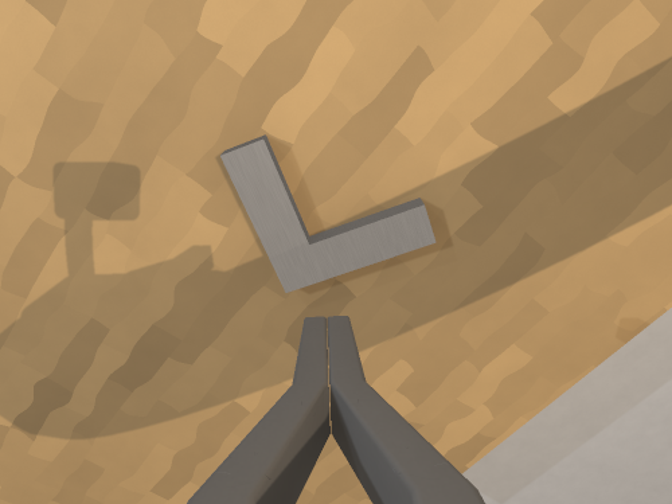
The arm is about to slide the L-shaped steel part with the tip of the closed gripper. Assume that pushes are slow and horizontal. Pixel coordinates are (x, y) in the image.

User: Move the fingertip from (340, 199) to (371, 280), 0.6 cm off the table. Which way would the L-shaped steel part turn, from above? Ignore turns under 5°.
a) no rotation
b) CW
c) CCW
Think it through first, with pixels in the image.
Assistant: In the image, it goes mostly down.
The center of mass is at (318, 227).
The push's line passes right of the center of mass.
Pushing down, right of the center of mass, turns it clockwise.
Answer: b
